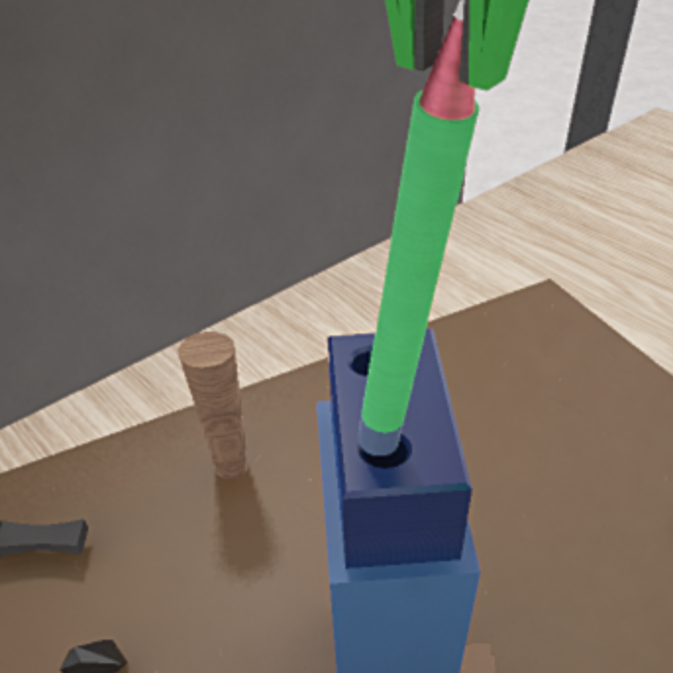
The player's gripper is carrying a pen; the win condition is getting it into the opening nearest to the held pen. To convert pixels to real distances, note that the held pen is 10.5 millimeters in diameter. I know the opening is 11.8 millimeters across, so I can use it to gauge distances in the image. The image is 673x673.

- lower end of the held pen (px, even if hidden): x=377, y=441
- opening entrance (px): x=385, y=448
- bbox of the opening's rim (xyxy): [362, 432, 408, 465]
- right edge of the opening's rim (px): x=408, y=448
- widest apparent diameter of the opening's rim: 46 px
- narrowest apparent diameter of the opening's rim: 33 px
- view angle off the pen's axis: 40°
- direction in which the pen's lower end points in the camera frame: [-0.08, 0.54, 0.84]
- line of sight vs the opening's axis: 44°

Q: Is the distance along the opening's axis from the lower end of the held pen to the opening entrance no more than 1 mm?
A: yes
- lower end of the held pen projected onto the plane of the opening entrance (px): x=377, y=444
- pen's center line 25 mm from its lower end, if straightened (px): x=378, y=364

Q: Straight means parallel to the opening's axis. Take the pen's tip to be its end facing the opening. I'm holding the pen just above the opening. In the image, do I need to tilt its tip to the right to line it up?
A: Yes

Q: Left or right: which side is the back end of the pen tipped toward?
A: Right

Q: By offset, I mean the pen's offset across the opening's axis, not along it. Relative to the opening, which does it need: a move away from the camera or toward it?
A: toward

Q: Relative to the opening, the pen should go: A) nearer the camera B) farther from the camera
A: A

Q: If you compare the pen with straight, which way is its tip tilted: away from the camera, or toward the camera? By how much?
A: Away from the camera, 6 degrees

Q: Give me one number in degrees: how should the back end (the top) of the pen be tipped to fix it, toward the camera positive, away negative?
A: -6°
